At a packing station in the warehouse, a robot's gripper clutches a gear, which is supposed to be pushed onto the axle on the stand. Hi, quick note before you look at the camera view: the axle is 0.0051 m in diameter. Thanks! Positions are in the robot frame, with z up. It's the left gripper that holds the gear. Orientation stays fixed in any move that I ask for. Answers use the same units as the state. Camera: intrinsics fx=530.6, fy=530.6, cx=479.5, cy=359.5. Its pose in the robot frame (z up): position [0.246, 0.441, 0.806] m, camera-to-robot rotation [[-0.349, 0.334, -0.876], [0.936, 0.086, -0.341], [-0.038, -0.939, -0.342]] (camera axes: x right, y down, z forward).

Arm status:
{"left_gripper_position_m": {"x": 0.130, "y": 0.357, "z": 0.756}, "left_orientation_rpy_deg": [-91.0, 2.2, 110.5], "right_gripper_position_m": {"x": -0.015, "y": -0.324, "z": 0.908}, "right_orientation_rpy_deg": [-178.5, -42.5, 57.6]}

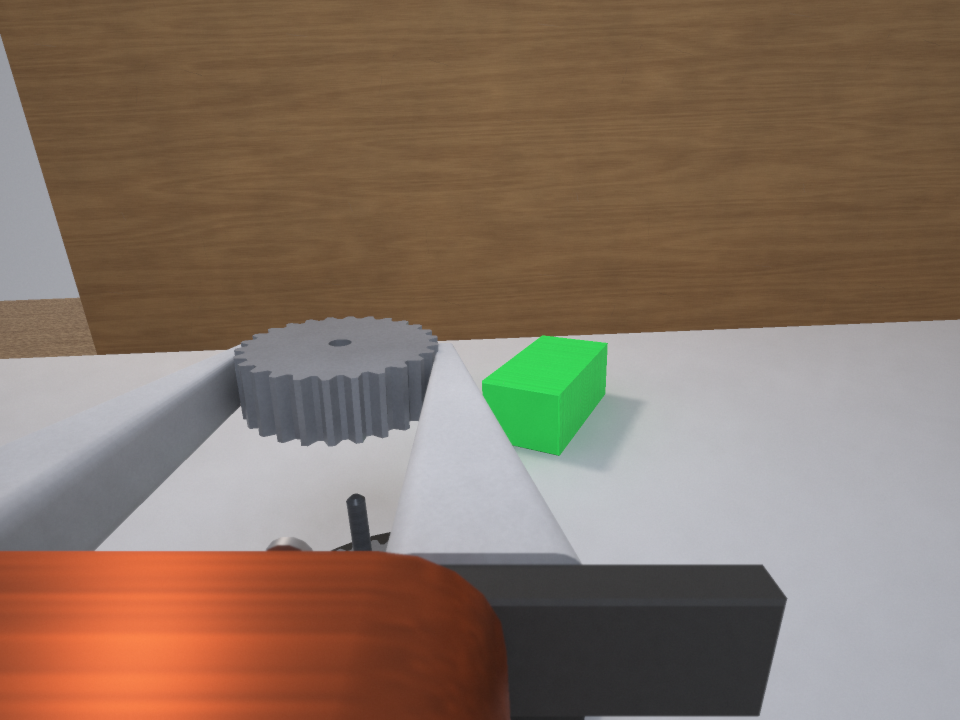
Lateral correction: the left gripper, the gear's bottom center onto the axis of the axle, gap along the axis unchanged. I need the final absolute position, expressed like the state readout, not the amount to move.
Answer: {"x": 0.135, "y": 0.360, "z": 0.756}
